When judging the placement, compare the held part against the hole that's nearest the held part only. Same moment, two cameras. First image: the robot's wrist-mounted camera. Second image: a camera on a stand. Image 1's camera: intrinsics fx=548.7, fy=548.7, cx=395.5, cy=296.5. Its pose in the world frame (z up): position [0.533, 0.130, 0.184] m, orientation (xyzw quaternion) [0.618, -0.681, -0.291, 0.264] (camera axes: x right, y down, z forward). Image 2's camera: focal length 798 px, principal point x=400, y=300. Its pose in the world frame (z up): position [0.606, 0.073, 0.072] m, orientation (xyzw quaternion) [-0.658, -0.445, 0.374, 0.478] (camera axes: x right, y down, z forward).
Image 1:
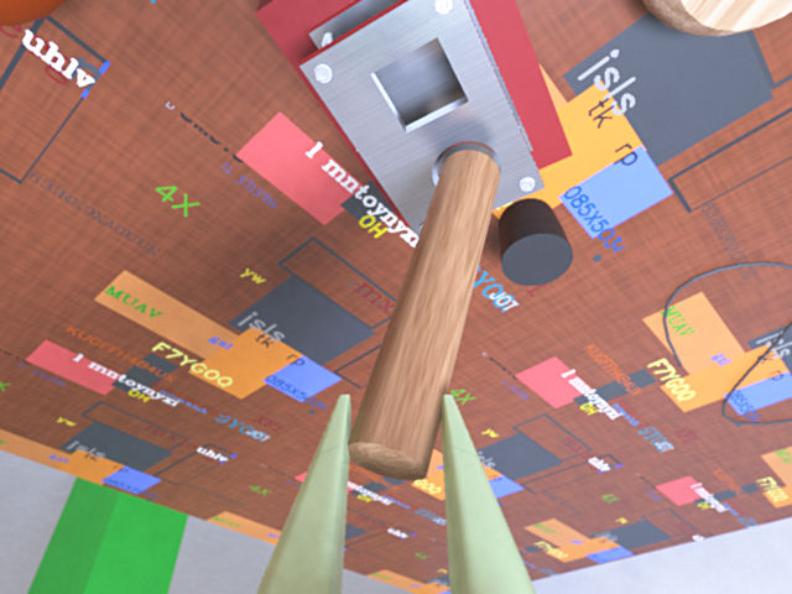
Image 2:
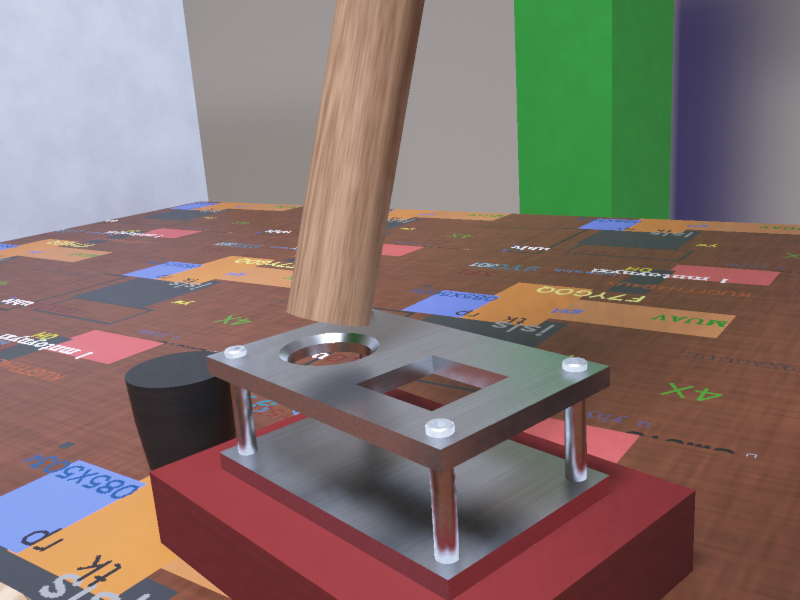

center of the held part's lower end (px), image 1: x=470, y=174
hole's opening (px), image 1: x=466, y=172
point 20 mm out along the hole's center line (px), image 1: x=471, y=204
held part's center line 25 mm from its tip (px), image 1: x=456, y=222
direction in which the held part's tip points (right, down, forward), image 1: [0.27, -0.77, 0.58]
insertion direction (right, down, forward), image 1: [0.00, -0.72, 0.69]
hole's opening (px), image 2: x=329, y=348
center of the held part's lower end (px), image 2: x=328, y=317
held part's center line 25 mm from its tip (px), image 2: x=344, y=217
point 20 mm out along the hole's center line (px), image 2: x=322, y=272
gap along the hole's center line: 9.7 mm
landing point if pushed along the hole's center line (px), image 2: x=331, y=354
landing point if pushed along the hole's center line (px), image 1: x=468, y=159
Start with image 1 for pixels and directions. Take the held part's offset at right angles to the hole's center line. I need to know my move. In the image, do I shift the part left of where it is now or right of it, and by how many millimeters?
Left of it, 1.4 mm
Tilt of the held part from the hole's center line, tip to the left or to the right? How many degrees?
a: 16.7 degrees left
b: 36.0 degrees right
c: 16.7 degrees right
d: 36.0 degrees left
c
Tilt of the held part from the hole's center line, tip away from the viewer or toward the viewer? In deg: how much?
3.2 degrees toward
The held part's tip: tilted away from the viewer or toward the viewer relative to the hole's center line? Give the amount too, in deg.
3.2 degrees toward
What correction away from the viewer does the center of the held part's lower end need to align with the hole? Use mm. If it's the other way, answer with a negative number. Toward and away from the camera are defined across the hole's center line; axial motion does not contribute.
5.3
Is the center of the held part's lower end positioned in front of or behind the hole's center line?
in front
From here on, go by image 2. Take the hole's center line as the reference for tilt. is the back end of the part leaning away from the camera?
yes
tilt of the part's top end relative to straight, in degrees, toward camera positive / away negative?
-8.8°
